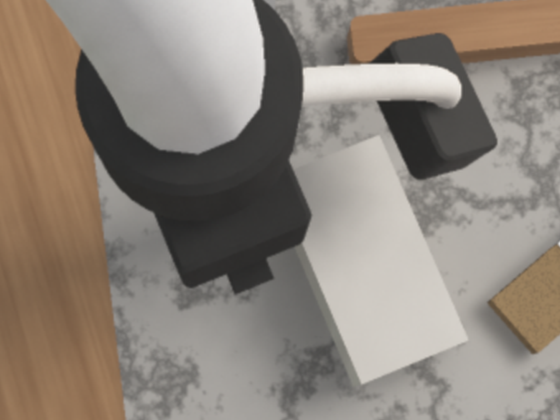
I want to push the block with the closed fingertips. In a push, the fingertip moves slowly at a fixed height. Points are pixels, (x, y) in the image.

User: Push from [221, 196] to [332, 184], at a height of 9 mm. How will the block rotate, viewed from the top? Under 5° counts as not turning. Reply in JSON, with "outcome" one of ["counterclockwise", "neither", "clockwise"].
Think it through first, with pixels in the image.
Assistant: In the image, it goes mostly right.
The center of mass is at [366, 263]. Projected to the push's height, it's at [363, 266].
The push's line passes above the center of mass.
Pushing right, above the center of mass, turns it clockwise.
Answer: {"outcome": "clockwise"}
